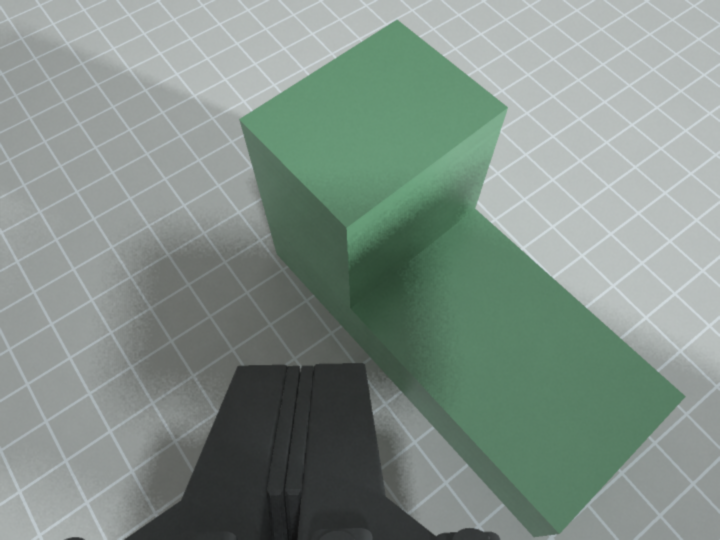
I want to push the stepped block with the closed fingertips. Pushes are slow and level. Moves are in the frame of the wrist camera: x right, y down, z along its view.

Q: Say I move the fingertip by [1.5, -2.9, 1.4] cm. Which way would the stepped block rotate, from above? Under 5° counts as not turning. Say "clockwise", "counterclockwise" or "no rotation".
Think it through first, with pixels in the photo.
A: The push goes from [303, 408] to [384, 250].
In the photo, it goes mostly up.
The center of mass is at [424, 262]. Projected to the push's height, it's at [427, 248].
The push's line passes left of the center of mass.
Pushing up, left of the center of mass, turns it clockwise.
Answer: clockwise

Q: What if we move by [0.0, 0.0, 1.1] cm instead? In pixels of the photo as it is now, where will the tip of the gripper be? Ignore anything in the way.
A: [308, 395]

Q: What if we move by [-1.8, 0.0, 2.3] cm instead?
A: [232, 383]
